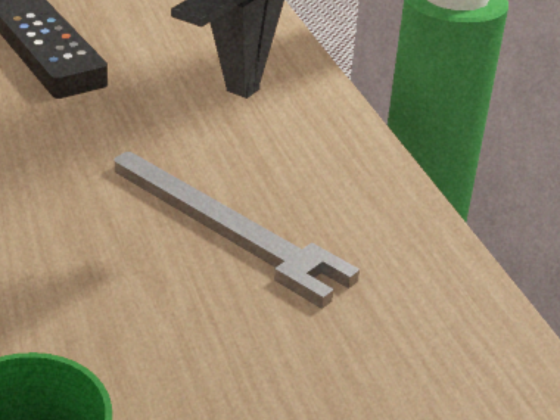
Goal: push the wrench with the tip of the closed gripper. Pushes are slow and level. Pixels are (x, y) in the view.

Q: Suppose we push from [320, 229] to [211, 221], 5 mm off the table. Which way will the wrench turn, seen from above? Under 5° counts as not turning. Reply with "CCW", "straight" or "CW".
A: straight

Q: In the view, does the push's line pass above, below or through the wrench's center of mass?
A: Through it

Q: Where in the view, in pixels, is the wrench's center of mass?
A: [232, 225]

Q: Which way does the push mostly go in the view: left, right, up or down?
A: left
